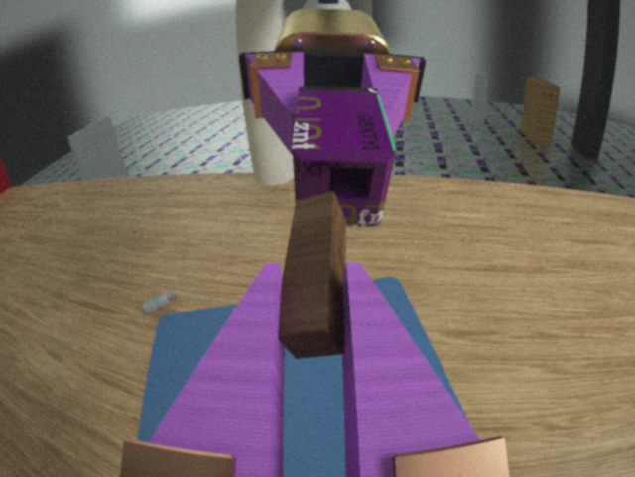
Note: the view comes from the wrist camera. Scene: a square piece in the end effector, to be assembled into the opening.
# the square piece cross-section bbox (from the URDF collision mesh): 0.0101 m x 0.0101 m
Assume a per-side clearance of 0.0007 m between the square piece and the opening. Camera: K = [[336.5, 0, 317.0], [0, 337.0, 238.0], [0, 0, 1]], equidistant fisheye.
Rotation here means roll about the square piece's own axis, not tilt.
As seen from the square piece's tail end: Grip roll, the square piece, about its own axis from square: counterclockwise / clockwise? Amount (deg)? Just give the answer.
Counterclockwise, 21°

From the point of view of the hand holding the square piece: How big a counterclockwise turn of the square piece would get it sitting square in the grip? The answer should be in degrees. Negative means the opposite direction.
-21

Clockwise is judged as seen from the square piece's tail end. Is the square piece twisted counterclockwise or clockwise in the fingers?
Counterclockwise
